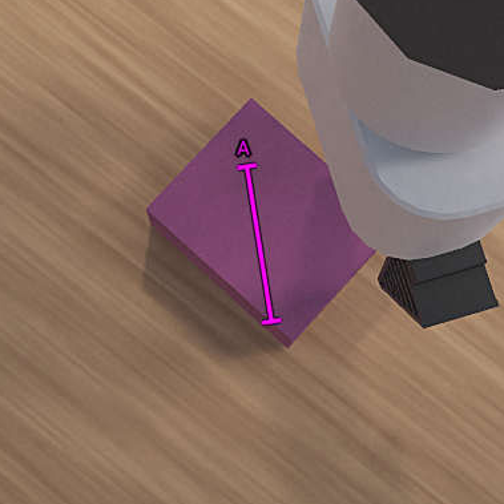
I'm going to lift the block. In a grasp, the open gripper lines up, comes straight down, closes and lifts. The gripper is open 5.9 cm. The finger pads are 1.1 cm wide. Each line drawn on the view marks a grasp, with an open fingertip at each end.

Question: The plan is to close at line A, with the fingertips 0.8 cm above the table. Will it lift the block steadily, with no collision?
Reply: No
